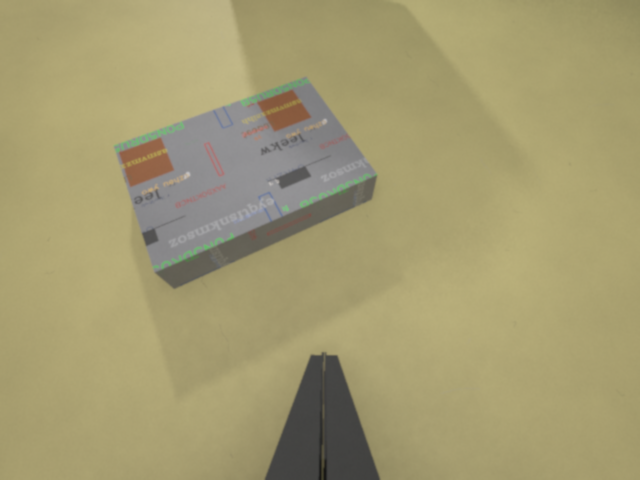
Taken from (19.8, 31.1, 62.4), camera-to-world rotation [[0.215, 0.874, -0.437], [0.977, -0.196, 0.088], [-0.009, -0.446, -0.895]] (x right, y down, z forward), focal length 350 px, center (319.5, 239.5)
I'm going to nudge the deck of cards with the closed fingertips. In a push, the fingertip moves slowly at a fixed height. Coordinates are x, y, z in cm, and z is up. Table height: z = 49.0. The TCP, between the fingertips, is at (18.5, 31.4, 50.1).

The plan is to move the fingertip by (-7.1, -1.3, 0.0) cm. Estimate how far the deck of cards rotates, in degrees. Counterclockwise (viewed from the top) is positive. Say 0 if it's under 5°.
0
